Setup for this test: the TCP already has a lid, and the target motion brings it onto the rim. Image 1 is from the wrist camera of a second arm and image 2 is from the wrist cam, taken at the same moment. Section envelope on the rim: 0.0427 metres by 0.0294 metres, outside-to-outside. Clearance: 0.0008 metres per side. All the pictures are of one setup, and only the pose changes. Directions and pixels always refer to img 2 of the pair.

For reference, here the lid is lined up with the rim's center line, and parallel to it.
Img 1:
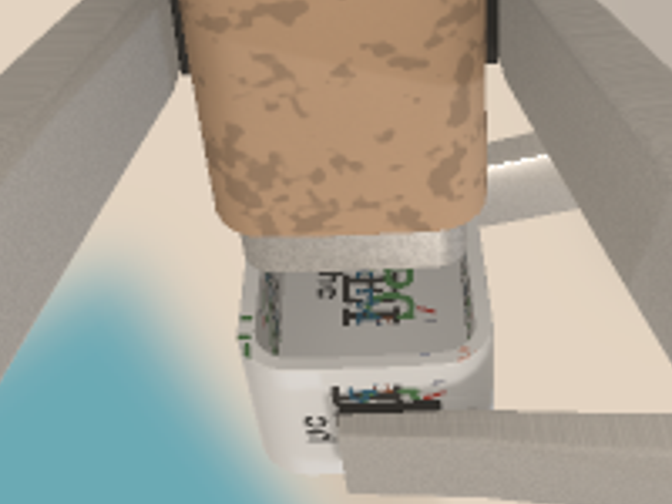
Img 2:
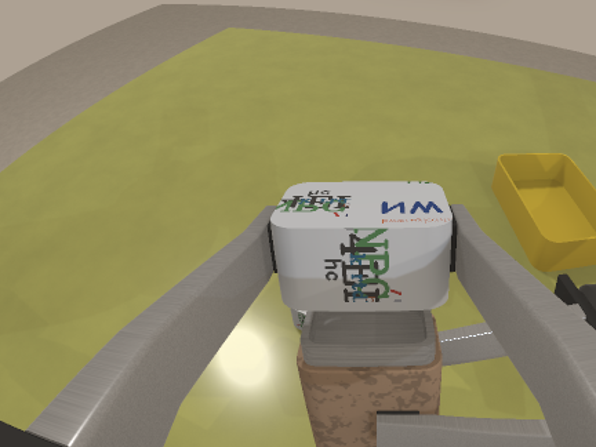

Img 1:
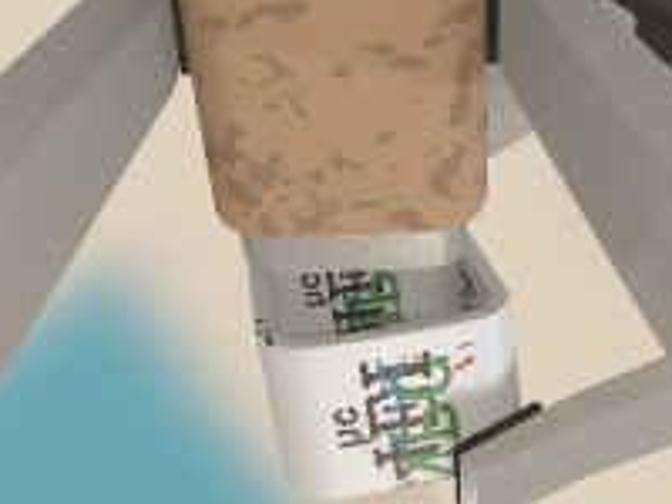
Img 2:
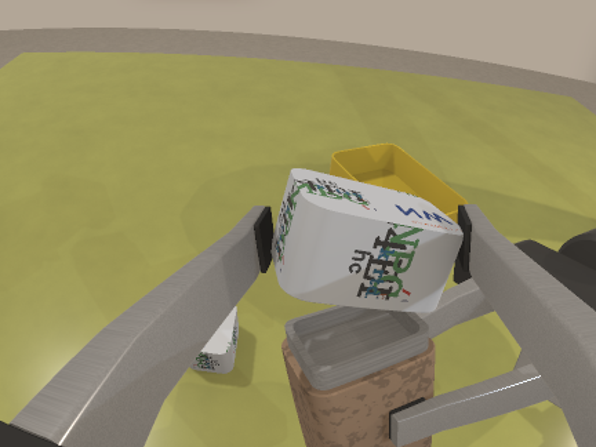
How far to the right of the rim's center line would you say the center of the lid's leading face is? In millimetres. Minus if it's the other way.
0

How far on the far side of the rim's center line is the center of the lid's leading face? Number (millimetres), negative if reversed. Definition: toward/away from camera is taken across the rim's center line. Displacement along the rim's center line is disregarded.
0

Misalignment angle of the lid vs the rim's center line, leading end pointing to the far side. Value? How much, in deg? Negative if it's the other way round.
-5

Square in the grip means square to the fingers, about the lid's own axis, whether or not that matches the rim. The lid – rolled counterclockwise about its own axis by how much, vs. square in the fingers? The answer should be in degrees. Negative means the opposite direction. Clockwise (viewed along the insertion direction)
21

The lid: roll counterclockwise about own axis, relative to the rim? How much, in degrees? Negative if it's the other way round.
-10

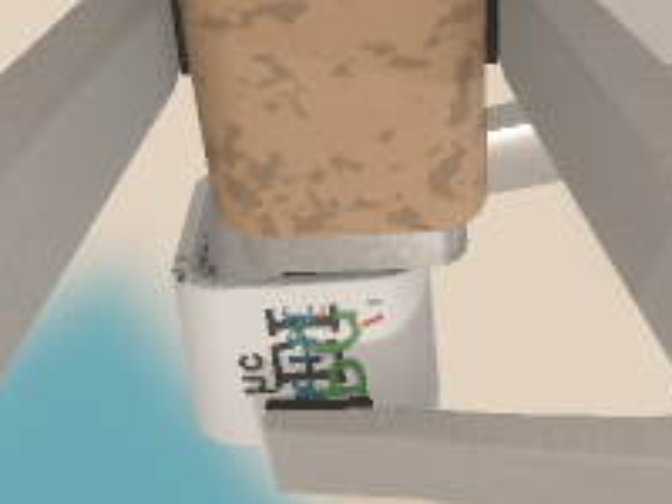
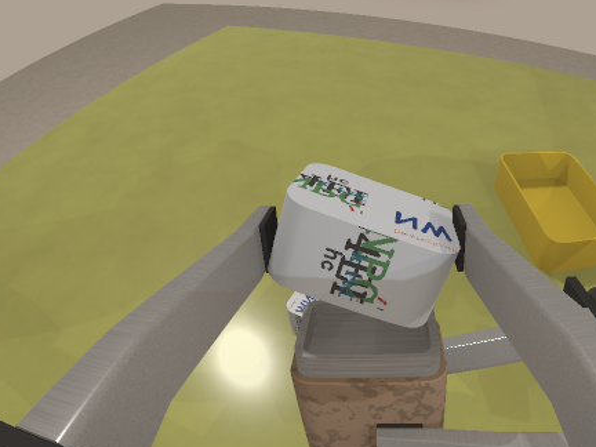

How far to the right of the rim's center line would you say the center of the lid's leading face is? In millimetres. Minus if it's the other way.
-4

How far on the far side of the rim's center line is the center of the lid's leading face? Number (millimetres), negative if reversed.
10

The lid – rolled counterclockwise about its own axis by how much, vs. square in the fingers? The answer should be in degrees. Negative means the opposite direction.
-5

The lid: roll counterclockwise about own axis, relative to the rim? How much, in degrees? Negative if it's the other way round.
-5

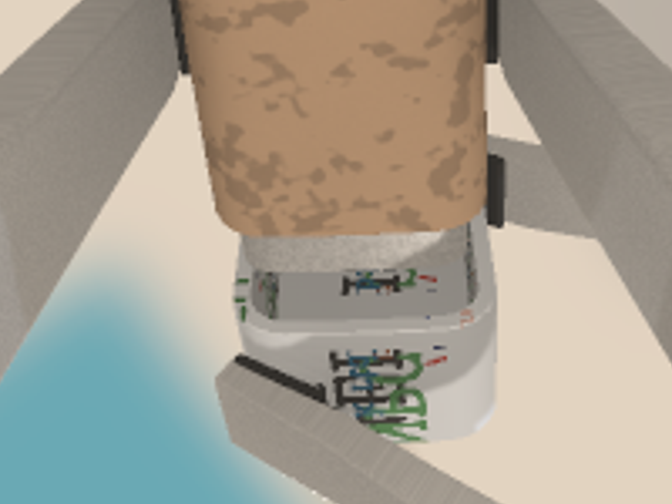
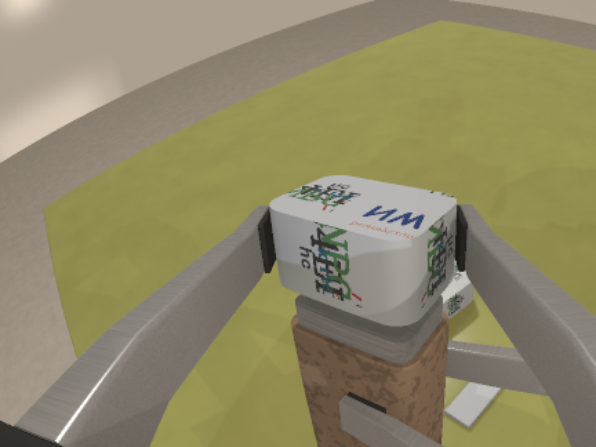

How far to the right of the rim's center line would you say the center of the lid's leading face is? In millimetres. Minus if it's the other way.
0

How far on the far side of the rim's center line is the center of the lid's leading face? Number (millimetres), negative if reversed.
0

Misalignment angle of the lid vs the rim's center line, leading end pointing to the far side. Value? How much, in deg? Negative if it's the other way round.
0

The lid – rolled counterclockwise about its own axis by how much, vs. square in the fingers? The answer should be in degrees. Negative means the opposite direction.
-31

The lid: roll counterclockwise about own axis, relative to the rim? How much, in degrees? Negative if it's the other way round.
0

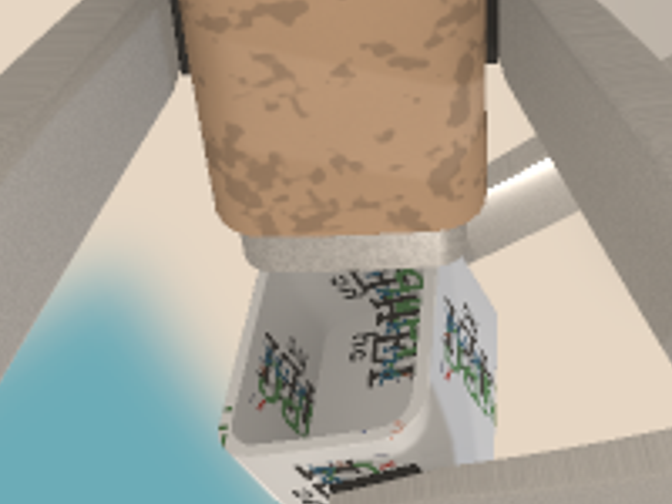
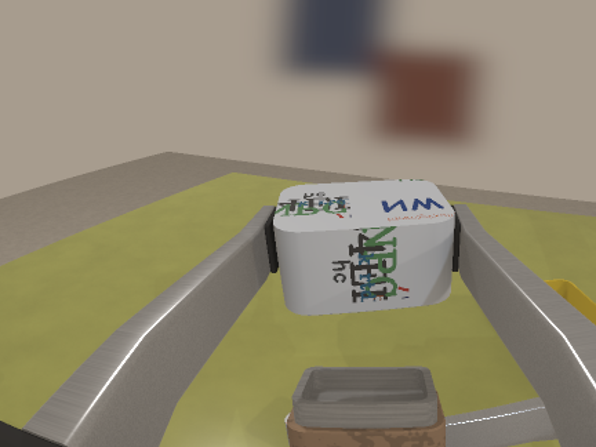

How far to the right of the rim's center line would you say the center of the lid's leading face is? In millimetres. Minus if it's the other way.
1

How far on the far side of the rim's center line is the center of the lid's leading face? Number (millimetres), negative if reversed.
6

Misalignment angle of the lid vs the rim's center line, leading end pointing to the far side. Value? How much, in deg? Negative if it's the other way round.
22

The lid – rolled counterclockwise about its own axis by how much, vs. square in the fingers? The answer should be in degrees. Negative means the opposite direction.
8

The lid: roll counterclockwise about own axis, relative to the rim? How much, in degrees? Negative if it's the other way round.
8
